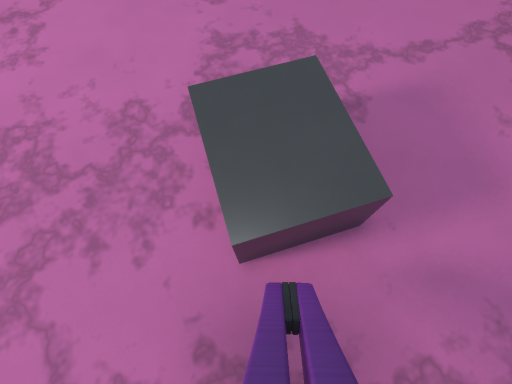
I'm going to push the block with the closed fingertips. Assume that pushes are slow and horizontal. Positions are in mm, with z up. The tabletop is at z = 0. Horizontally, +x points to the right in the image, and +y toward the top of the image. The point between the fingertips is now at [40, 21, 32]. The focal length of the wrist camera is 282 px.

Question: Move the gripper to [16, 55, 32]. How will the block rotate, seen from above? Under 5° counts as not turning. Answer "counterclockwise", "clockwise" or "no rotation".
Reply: clockwise
